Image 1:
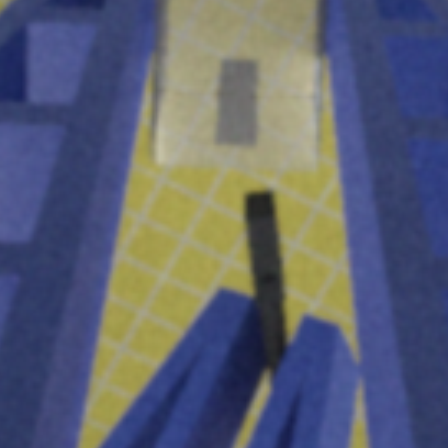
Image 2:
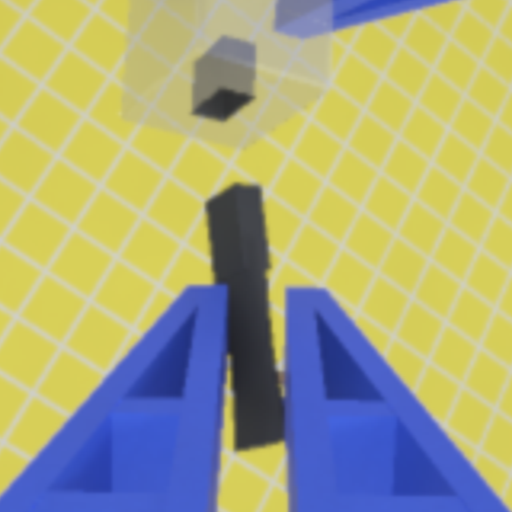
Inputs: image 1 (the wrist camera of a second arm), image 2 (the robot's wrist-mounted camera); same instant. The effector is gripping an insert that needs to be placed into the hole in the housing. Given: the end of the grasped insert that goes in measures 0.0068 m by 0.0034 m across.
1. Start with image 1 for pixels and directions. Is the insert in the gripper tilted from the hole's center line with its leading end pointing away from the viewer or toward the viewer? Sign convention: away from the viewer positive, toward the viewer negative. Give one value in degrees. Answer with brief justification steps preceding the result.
Leading end at (259, 203)
10 mm back along its center line: (270, 289)
If it were straight, that would be at (255, 290)
The difference has a component of 0.3 px toward the viewer
At about 4.77 px/mm, that's 0.3 / 4.77 = 0.1 mm
Its back end leans asin(0.1 / 10) = 1° that way, so its leading end points away from the viewer
Answer: 1
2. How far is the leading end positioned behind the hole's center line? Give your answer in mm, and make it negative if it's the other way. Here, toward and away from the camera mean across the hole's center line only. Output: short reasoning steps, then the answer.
Image 1: leading end at (259, 203), hole at (236, 130)
Image 2: leading end at (232, 192), hole at (222, 105)
Let g be the gap along the axis, d the offset away from image 1's camera, and s the offset to the right in image 1
s ≈ 2.8 mm
In image 1 it looks 7.5 mm out along the axis: 0.93 g - 0.37 d = 7.5
In image 2 it looks 9.5 mm out along the axis: 0.9 g + 0.39 d + 0.19 s = 9.5
Solving: g = 9.0 mm, d = 2.3 mm
Answer: 2.3
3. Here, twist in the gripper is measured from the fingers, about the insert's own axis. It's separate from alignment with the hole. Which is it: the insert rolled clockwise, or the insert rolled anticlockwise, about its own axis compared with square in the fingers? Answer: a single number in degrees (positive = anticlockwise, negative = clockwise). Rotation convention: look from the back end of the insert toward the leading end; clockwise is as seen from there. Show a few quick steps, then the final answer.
Across its leading end, its midline runs from (244, 205) to (275, 201)
Square in the fingers, that would run from (246, 201) to (273, 205)
So it's rolled about 31° clockwise
Answer: -31
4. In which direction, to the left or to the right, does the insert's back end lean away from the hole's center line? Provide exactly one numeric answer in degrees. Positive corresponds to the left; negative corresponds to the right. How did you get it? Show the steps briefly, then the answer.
Leading end at (259, 203)
10 mm back along its center line: (270, 289)
If it were straight, that would be at (255, 290)
The difference has a component of 14.5 px to the right
At about 9.15 px/mm, that's 14.5 / 9.15 = 1.6 mm
Its back end leans asin(1.6 / 10) = 9° that way, so its leading end points to the left
Answer: -9
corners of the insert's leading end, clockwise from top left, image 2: (204, 201), (234, 182), (261, 184), (230, 202)
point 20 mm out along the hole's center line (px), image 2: (215, 279)
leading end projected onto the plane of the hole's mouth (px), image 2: (235, 118)
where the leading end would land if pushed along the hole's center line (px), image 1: (263, 123)
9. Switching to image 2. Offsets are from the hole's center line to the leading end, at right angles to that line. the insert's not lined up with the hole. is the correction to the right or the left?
to the left
